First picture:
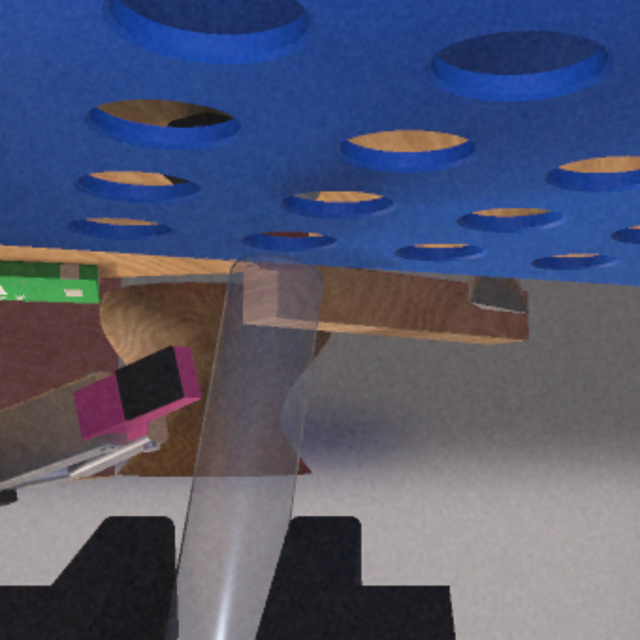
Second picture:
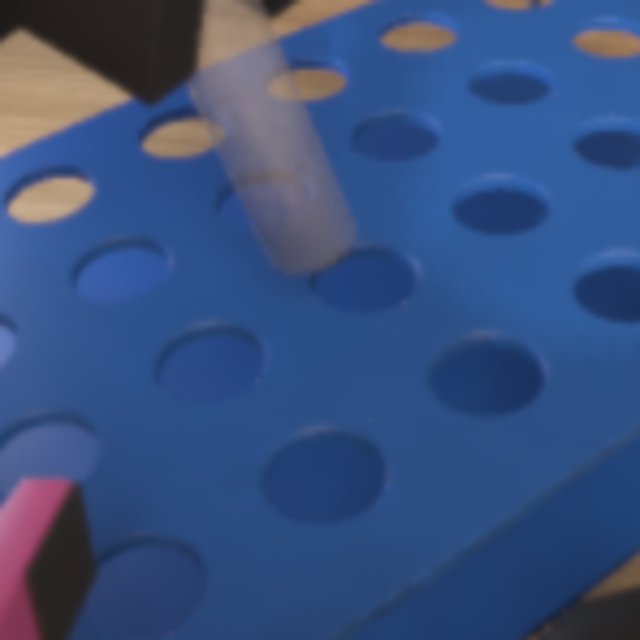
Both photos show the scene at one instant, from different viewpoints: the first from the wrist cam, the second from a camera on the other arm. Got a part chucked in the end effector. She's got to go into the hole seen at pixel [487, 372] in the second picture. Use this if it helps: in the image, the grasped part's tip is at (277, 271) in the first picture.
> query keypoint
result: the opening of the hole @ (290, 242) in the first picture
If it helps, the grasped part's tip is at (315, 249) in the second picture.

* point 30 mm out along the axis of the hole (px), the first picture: (288, 404)
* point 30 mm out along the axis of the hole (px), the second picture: (487, 209)
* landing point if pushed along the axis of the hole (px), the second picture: (321, 302)
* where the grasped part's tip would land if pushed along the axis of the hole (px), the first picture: (278, 201)

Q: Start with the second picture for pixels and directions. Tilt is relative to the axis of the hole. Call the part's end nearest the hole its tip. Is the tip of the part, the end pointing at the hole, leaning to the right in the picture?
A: Yes

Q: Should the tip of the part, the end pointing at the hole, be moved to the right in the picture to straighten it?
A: No

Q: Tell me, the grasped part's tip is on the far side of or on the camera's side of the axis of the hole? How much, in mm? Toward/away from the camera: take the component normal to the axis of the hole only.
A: far side, 18.3 mm

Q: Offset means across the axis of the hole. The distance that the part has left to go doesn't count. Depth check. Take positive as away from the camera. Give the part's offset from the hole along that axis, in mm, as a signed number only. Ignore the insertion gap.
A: +18.3

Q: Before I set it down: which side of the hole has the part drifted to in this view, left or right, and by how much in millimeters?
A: Left, 25.0 millimeters

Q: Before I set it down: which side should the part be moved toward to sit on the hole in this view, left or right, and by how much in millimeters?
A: Right, 25.0 millimeters

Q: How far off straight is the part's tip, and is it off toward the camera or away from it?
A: 4°, toward the camera

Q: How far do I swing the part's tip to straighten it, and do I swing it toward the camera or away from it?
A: 4°, away from the camera
